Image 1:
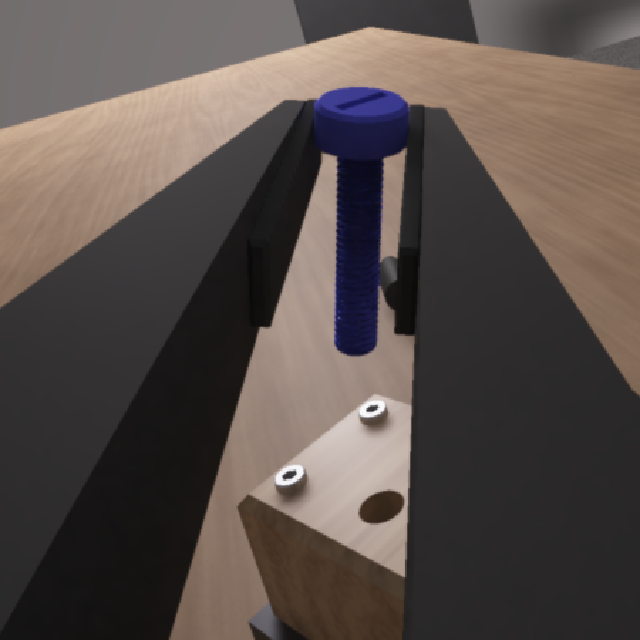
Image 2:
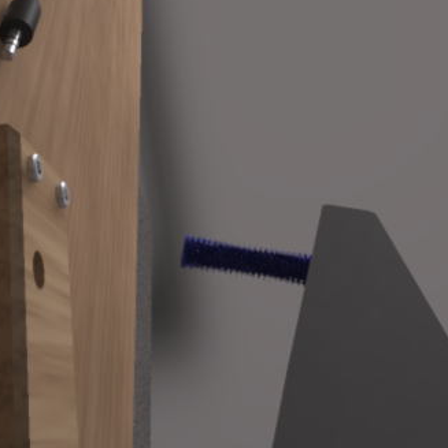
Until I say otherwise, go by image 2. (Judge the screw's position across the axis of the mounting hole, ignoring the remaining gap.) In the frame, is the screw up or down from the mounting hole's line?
It's down from the line in the frame.

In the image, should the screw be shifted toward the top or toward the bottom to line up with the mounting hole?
Toward the top

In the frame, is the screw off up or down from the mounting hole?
down

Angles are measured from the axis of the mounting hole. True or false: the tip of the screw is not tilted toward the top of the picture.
False

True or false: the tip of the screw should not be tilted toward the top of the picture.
True

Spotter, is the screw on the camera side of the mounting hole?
No

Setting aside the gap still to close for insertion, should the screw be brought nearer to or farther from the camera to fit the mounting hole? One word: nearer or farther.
nearer
